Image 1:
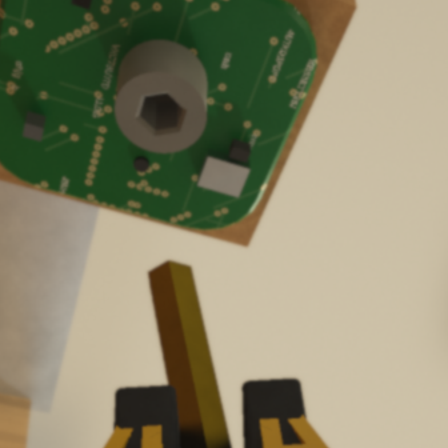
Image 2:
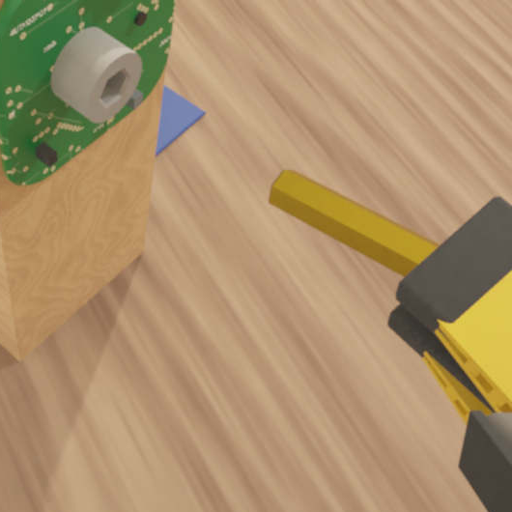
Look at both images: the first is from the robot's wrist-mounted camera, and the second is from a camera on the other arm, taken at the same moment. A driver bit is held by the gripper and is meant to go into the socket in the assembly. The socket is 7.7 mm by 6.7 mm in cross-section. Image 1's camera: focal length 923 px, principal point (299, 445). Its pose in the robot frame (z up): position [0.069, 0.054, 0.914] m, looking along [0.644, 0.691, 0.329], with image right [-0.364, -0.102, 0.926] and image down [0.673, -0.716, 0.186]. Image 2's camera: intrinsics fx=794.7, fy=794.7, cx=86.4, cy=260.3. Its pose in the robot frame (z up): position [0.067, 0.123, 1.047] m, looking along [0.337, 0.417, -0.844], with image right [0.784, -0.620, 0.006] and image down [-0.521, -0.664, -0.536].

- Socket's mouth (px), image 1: (161, 114)
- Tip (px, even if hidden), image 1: (170, 275)
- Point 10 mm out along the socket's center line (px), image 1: (158, 149)
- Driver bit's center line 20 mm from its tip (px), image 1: (191, 380)
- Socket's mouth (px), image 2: (115, 88)
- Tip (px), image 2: (279, 185)
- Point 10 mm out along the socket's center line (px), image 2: (153, 115)
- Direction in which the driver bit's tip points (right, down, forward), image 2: [-0.70, -0.49, 0.52]
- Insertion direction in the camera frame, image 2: [-0.72, -0.59, 0.37]
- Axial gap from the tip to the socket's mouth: 3.8 cm
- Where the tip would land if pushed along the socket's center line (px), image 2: (118, 74)
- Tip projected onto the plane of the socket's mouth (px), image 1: (176, 124)
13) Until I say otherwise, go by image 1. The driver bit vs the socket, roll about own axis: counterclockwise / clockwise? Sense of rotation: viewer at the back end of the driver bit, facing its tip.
Counterclockwise
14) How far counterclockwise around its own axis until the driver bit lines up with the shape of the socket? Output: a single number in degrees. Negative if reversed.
-20.0
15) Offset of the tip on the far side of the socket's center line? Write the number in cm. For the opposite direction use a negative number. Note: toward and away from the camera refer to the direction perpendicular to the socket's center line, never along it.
0.2
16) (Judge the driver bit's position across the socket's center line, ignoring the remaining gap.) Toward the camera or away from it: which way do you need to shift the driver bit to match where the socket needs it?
Toward
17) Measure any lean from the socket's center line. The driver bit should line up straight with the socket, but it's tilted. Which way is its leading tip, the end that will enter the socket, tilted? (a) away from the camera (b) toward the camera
b
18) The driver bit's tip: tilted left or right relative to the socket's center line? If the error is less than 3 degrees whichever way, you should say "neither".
Left
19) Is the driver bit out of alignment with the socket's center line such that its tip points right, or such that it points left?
Left
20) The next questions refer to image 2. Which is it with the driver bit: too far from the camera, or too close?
Too close to the camera, 2 mm.
